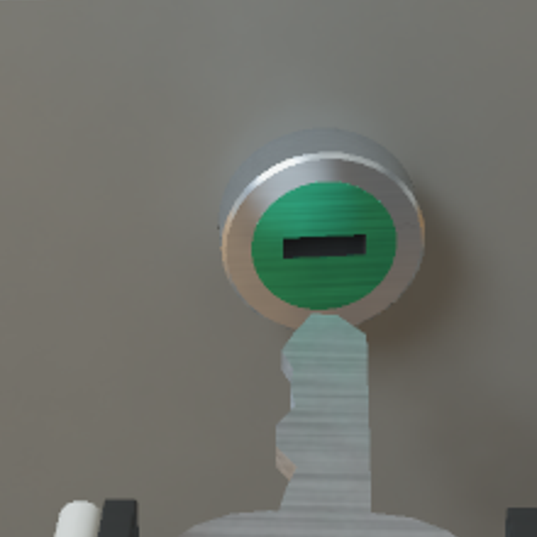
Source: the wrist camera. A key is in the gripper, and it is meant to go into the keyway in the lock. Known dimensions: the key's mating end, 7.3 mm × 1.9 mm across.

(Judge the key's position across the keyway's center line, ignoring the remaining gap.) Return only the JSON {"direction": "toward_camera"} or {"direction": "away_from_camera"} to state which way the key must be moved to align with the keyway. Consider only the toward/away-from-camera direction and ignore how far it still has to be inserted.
{"direction": "toward_camera"}
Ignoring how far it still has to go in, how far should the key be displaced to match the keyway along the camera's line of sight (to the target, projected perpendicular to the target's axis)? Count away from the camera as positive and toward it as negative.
-3.0 mm
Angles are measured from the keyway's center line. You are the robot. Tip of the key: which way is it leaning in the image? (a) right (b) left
a
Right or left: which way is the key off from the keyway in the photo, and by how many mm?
Left, 1.4 mm
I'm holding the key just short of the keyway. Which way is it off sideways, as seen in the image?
Left.
